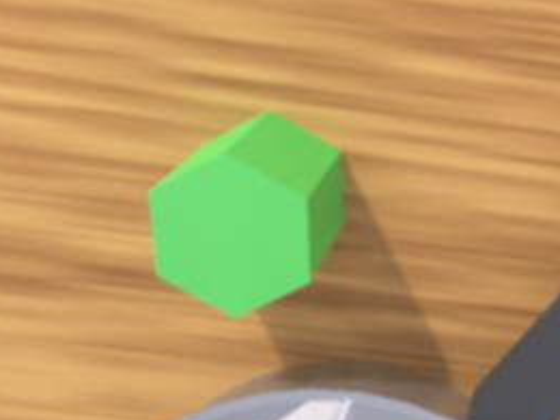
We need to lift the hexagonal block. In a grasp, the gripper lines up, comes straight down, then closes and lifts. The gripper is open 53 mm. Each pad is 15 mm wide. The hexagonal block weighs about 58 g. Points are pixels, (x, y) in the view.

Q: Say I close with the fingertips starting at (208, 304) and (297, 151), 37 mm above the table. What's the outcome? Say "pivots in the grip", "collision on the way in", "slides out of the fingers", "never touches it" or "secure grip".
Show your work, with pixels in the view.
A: Way in: clear.
The fingers overlap it by 6 mm from their tips.
Width at the pads: 41 mm
Once gripped, the pads press on it head-on.
Weight: about 58 g
Center of mass: (254, 209), 3 mm horizontally from the middle of where it's gripped
The pads can hold that.
Answer: secure grip
